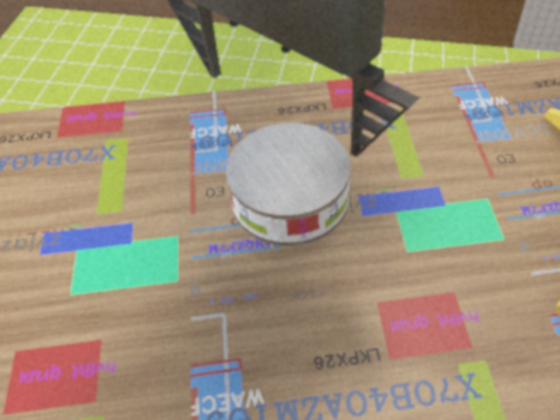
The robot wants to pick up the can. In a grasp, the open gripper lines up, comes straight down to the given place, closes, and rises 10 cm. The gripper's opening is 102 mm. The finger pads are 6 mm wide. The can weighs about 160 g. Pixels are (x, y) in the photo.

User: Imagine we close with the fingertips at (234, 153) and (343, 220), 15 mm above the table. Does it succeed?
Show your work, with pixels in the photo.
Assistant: Way in: clear.
The fingers overlap it by 20 mm from their tips.
Width at the pads: 84 mm
Once gripped, the pads press on it head-on.
Weight: about 160 g
Center of mass: (289, 182), 3 mm horizontally from the middle of where it's gripped
The pads can hold that.
Answer: Yes
